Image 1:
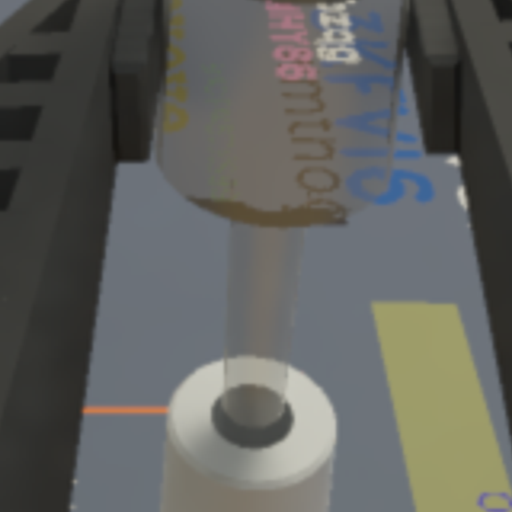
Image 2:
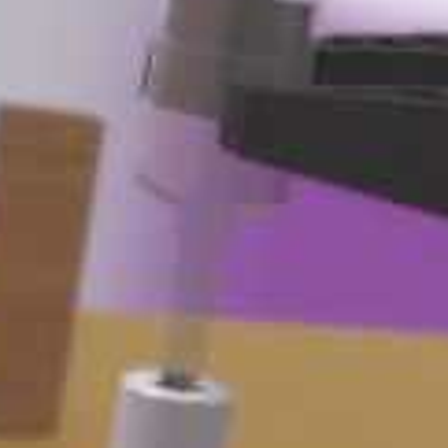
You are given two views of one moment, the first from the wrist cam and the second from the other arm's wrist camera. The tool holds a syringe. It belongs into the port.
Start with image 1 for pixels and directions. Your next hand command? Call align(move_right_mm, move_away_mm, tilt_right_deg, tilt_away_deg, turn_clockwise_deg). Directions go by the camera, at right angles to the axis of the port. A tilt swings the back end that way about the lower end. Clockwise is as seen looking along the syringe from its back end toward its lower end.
align(0.0, -0.2, 0, 0, 0)
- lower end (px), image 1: (253, 403)
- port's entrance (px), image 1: (252, 415)
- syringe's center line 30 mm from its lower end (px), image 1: (281, 50)
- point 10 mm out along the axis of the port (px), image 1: (262, 302)
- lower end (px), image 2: (178, 378)
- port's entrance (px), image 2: (179, 385)
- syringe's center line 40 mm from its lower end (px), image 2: (237, 28)
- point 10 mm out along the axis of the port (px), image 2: (193, 300)
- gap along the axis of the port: 1 mm
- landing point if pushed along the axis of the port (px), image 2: (177, 385)
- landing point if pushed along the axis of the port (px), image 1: (252, 413)
